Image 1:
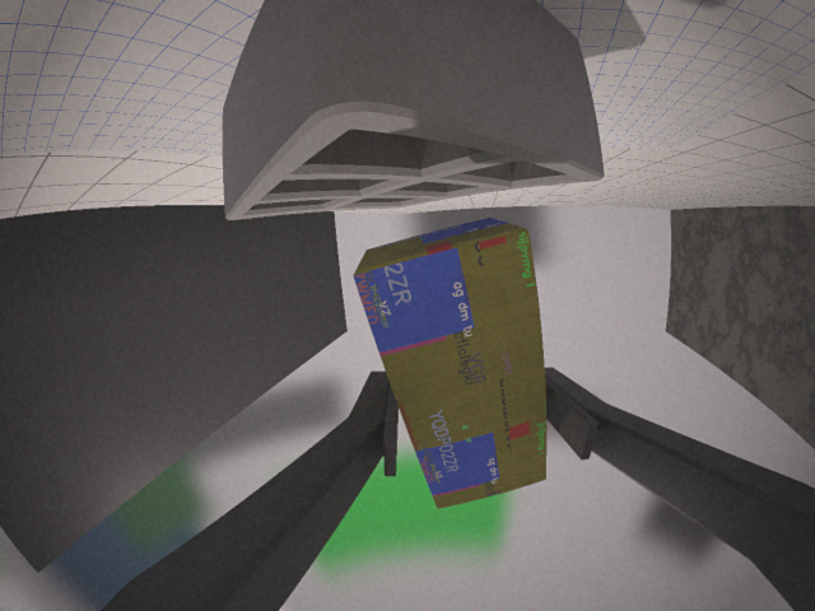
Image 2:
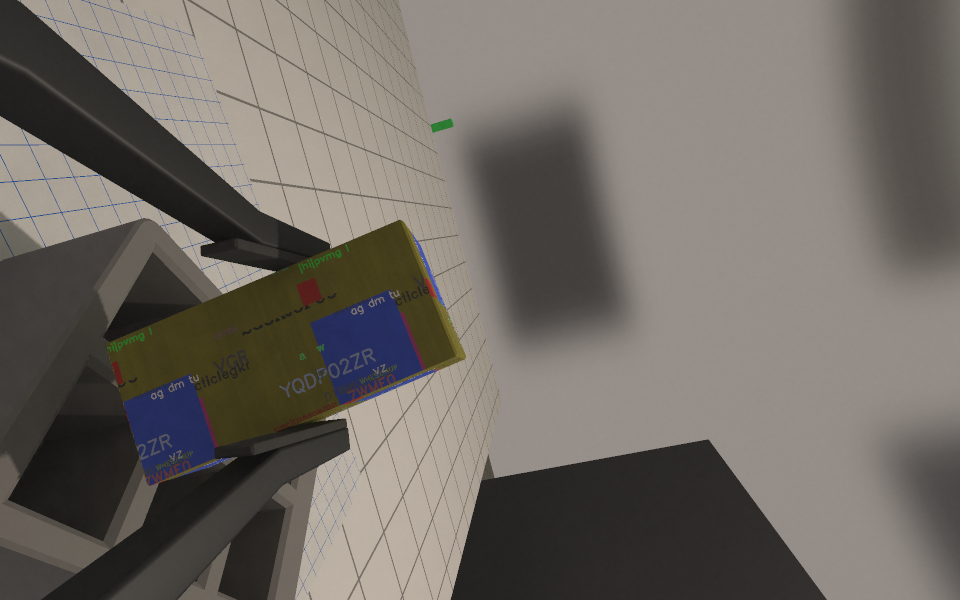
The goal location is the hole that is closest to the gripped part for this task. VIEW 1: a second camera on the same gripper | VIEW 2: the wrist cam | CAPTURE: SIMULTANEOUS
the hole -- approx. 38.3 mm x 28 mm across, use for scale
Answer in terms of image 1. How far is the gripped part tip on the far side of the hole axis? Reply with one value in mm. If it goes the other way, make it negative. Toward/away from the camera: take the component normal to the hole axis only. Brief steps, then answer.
Image 1: tip at [434, 238], hole at [398, 160]
Image 2: tip at [160, 410], hole at [100, 449]
Let g be the gap along the axis, d the offset away from image 1's camera, and s the offset to the right in image 1
s ≈ 6.8 mm
In image 1 it looks 19.0 mm out along the axis: 0.97 g + 0.23 d - 0.01 s = 19.0
In image 2 it looks 13.6 mm out along the axis: 0.69 g + 0.73 d - 0.03 s = 13.6
Solving: g = 19.6 mm, d = 0.4 mm
Answer: 0.4
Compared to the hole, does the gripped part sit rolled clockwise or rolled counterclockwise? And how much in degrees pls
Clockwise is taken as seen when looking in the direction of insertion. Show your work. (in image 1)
Across its tip, its midline runs from [361, 258] to [504, 221]
Matched to the hole, that would run from [373, 264] to [479, 220]
So it's rolled about 37° counterclockwise
Answer: 37° counterclockwise
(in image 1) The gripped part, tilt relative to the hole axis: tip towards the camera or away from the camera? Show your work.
If it were straight, the gripped part would be seen about 91° from end-on
It's seen about 99° from end-on
Its rear end leans 99 - 91 = 8° away from the camera, so its tip points towards the camera
Answer: towards
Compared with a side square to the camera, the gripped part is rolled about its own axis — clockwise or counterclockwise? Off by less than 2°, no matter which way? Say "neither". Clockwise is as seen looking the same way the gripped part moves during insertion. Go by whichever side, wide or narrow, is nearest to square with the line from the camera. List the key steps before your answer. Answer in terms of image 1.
Across its tip, its midline runs from [361, 258] to [504, 221]
Square to the camera, that would run from [362, 257] to [506, 222]
So it's rolled about 4° clockwise
Answer: clockwise
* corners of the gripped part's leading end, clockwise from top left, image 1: [366, 249], [490, 217], [524, 227], [355, 271]
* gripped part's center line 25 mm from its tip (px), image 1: [456, 332]
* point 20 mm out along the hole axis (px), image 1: [405, 243]
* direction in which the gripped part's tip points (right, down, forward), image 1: [-0.26, -0.90, -0.34]
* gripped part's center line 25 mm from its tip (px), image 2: [246, 374]
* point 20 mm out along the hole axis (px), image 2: [164, 435]
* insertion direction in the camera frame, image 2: [-0.96, 0.23, 0.16]
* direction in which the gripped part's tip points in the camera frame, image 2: [-0.92, 0.39, 0.00]
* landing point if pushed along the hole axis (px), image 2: [99, 424]
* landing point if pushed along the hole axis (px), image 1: [427, 158]
